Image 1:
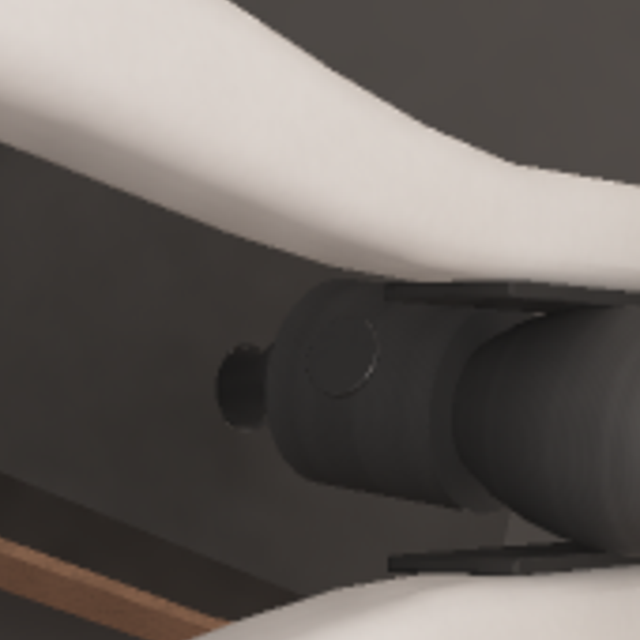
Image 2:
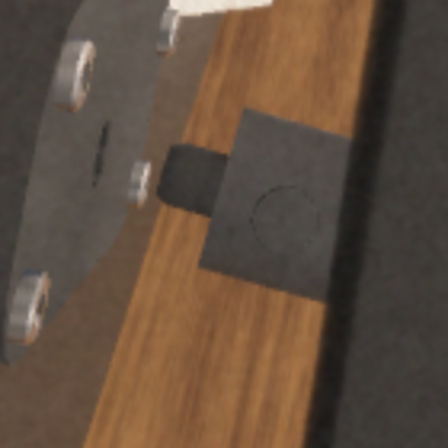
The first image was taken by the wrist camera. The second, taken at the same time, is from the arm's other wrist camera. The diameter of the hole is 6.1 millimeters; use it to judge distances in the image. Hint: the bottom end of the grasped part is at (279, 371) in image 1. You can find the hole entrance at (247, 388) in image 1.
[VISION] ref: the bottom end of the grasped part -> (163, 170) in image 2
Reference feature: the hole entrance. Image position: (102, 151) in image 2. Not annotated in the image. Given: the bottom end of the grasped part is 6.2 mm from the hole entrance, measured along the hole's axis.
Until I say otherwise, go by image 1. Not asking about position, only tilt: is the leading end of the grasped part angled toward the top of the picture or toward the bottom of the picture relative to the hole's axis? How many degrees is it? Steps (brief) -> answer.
Leading end at (279, 371)
20 mm back along its center line: (507, 410)
If it were straight, that would be at (509, 382)
The difference has a component of 27.7 px toward the bottom of the picture
At about 14.56 px/mm, that's 27.7 / 14.56 = 1.9 mm
Its rear end leans asin(1.9 / 20) = 5° that way, so its leading end points toward the top of the picture
Final answer: 5° up
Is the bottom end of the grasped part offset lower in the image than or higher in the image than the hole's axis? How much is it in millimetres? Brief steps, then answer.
Leading end at (279, 371), hole at (247, 388)
Gap along the axis ≈ 6.2 mm
Pushed straight in, it lands at (212, 368)
Its miss has a component of 17.9 px toward the top of the picture
Scale that way ≈ 13.56 px/mm
Offset = 17.9 / 13.56 = 1.3 mm
Final answer: 1.3 mm higher
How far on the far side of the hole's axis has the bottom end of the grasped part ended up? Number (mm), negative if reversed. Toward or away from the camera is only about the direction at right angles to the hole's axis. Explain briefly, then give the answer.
Image 1: leading end at (279, 371), hole at (247, 388)
Image 2: leading end at (163, 170), hole at (102, 151)
Let g be the gap along the axis, d the offset away from image 1's camera, and s the offset downward in image 1
s ≈ -1.3 mm
In image 1 it looks 2.1 mm out along the axis: 0.75 g + 0.66 d = 2.1
In image 2 it looks 5.6 mm out along the axis: 0.99 g + 0.12 d + 0.06 s = 5.6
Solving: g = 6.2 mm, d = -3.9 mm
Final answer: -3.9
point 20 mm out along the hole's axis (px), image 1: (468, 399)
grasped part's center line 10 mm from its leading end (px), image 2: (271, 201)
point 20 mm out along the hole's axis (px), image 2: (316, 194)
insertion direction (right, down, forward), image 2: [-0.98, -0.20, -0.02]
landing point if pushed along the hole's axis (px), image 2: (95, 156)
